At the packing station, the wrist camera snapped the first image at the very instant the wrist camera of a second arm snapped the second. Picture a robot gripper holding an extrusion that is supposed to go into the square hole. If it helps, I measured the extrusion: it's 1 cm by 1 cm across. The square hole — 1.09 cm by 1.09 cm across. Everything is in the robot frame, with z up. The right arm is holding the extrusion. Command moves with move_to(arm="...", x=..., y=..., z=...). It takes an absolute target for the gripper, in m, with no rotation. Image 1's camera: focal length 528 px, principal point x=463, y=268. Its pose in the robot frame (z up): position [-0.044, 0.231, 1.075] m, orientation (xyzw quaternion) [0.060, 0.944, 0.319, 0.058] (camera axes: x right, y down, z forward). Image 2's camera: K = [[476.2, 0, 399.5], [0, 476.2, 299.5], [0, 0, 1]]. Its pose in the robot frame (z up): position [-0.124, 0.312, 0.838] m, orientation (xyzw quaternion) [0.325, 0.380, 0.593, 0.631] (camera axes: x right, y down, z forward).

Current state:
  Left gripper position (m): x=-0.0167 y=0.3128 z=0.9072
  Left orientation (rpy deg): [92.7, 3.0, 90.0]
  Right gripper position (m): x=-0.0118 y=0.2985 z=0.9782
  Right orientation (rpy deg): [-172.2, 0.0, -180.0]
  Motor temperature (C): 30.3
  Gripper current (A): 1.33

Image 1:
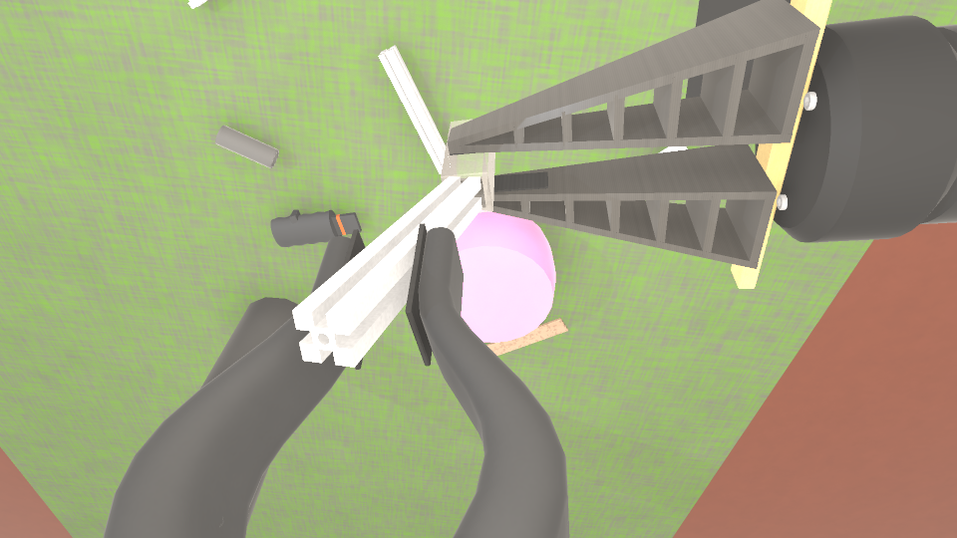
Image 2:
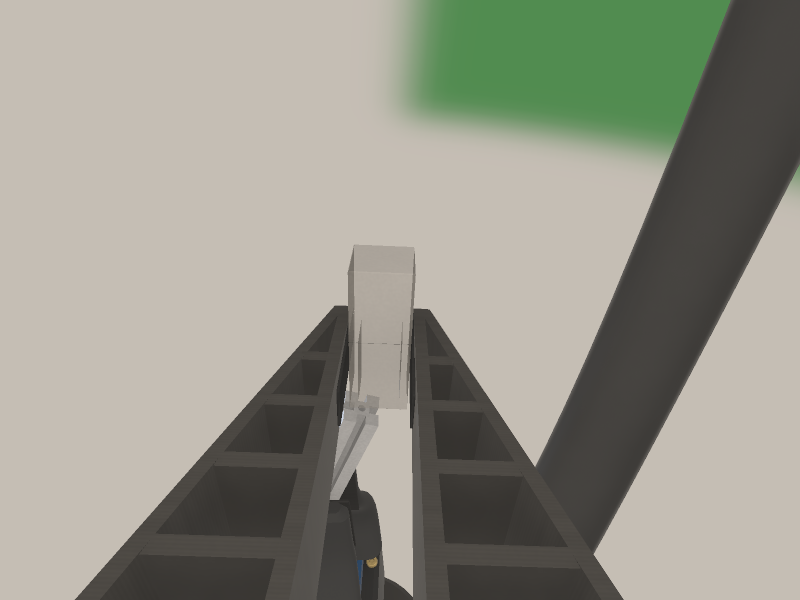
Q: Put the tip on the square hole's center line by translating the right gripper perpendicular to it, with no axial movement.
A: move_to(arm="right", x=-0.0113, y=0.3033, z=0.9779)
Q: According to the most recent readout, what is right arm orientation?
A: [-172.2, 0.0, -180.0]
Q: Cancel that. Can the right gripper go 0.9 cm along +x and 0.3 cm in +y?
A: move_to(arm="right", x=-0.0028, y=0.3015, z=0.9782)
